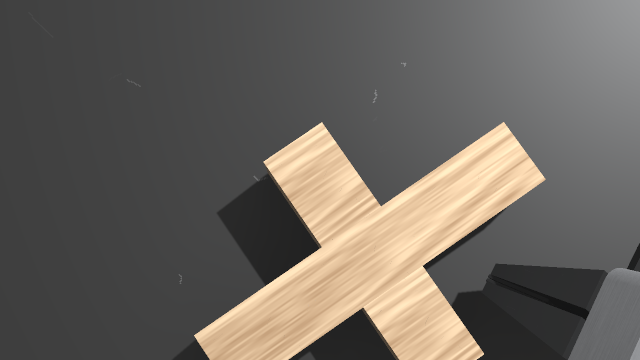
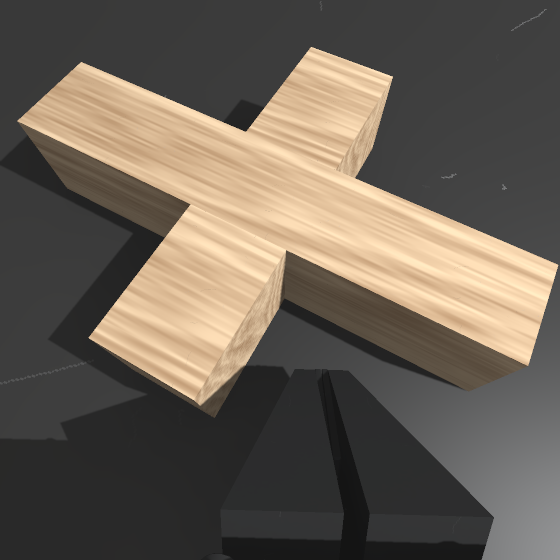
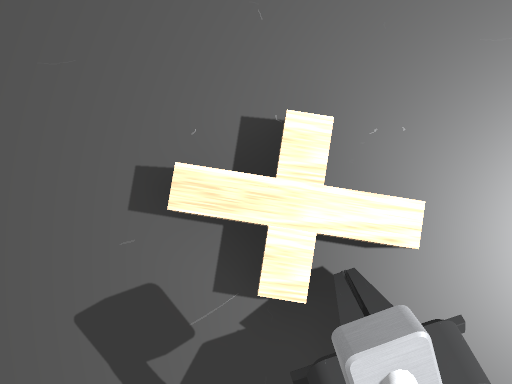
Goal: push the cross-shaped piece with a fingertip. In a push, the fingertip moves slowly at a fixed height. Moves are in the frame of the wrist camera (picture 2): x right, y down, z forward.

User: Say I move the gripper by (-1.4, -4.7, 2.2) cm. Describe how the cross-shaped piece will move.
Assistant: It slides along with almost no turn.

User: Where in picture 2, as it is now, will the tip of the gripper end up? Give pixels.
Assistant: (266, 227)

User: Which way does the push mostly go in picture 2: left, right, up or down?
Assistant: up

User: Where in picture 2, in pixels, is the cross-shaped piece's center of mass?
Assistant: (266, 219)

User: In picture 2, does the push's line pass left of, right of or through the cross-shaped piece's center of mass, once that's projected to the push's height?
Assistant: Through it
